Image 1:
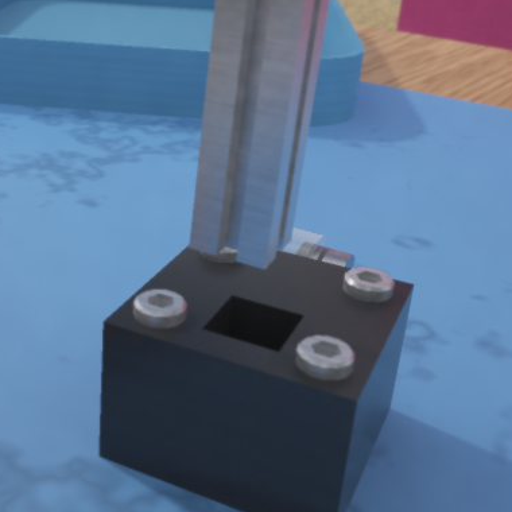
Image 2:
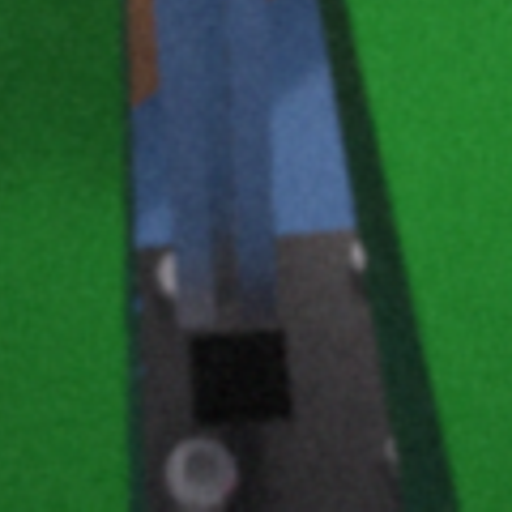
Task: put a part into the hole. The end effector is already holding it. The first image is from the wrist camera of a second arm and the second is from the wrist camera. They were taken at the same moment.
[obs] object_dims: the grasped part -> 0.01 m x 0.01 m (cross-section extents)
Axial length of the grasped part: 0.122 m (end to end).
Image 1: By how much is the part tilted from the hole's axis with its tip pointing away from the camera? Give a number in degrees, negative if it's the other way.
-1
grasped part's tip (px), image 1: (241, 243)
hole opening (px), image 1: (254, 322)
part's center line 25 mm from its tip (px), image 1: (267, 47)
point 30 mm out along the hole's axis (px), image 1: (279, 100)
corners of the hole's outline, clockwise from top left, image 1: (232, 295), (304, 315), (279, 352), (201, 329)
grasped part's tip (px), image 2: (224, 280)
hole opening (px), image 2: (240, 375)
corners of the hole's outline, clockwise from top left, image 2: (187, 335), (284, 326), (295, 419), (193, 428)
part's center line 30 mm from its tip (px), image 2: (212, 63)
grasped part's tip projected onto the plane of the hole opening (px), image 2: (230, 353)
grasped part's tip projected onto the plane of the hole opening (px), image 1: (233, 319)
